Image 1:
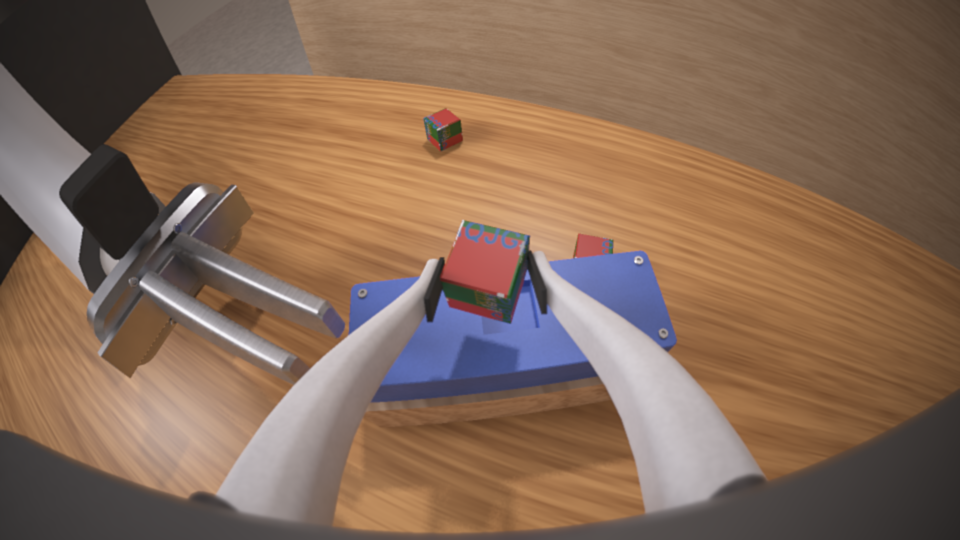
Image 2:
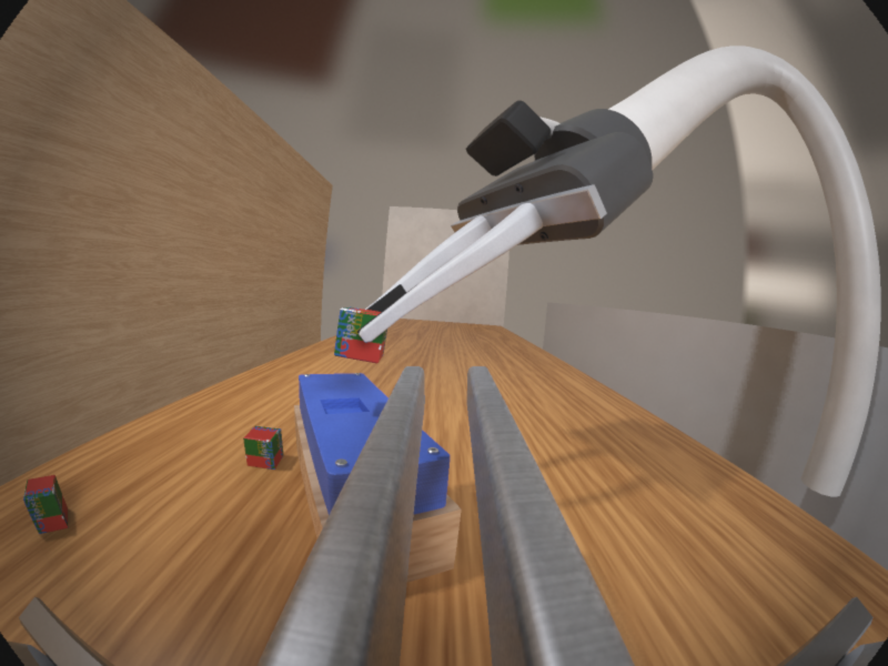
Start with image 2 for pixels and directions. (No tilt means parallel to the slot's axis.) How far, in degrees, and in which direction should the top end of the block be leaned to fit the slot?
6° to the left
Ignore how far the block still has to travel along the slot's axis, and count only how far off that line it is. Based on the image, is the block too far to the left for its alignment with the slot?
No
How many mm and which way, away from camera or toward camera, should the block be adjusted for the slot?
5.4 mm away from the camera.
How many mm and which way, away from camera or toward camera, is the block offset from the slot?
5.4 mm toward the camera.
